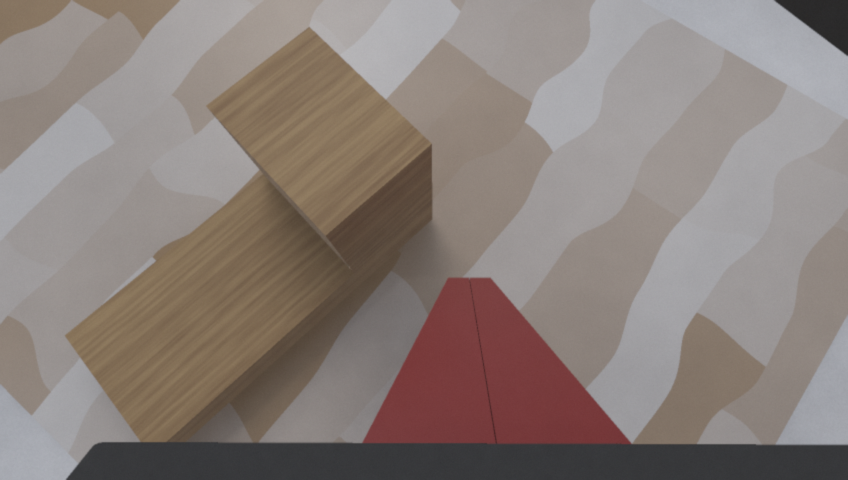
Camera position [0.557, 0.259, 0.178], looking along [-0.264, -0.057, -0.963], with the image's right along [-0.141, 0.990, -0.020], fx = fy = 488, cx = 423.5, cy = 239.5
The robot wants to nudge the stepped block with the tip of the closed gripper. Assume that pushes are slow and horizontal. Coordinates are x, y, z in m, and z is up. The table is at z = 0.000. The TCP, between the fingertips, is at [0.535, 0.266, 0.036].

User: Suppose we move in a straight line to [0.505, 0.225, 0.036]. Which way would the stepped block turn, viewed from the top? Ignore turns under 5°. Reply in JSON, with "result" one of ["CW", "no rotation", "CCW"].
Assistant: {"result": "CCW"}
